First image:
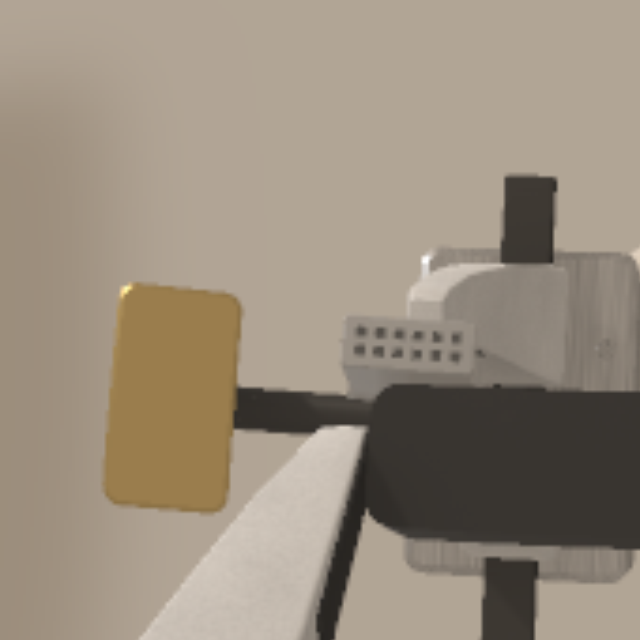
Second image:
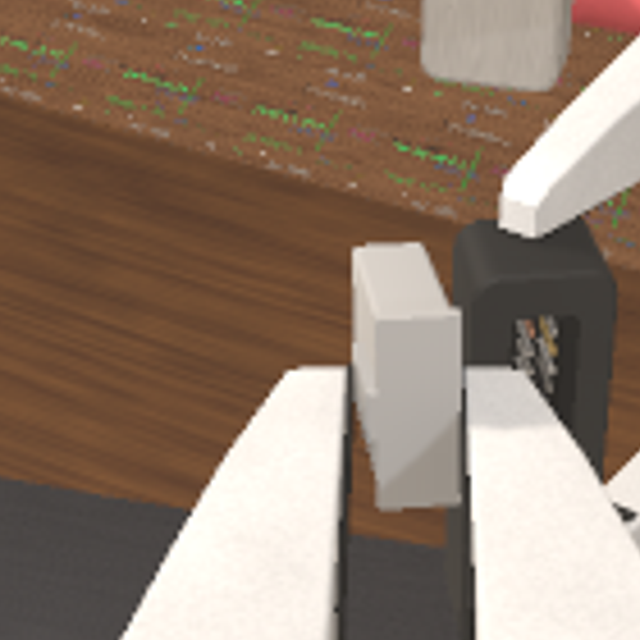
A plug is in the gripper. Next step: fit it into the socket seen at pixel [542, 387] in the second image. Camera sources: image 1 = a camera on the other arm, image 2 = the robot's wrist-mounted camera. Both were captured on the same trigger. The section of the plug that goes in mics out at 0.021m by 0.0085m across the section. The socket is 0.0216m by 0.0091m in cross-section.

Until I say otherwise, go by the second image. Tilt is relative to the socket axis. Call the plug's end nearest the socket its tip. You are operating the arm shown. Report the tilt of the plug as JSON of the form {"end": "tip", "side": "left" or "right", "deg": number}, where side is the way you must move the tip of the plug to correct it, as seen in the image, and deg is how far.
{"end": "tip", "side": "right", "deg": 2.9}
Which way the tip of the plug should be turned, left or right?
It should be turned to the right.
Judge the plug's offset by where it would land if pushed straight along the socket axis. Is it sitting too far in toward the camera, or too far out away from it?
Too far in toward the camera
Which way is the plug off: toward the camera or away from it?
Toward the camera, 24.1 mm.
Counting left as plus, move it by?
-16.2 mm
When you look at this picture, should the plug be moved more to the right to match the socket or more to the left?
right
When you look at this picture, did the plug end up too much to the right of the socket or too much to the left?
left
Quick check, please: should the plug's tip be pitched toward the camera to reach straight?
Yes
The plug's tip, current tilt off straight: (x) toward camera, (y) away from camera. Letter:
y
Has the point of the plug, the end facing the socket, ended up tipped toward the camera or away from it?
Away from it
